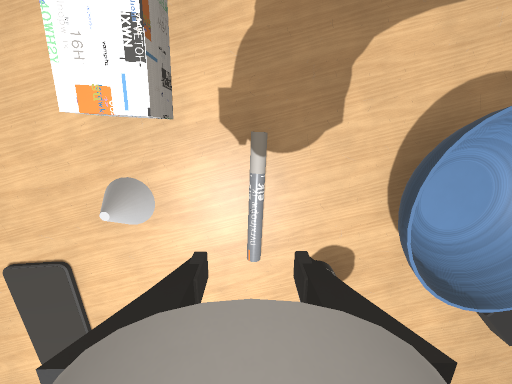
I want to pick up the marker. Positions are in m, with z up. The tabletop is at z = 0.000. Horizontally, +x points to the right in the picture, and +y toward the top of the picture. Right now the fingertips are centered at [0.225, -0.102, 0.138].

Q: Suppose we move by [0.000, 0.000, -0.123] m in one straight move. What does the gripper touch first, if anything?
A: Nothing

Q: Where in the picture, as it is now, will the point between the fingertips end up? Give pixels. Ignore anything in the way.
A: [251, 193]

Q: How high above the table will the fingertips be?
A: 0.015 m
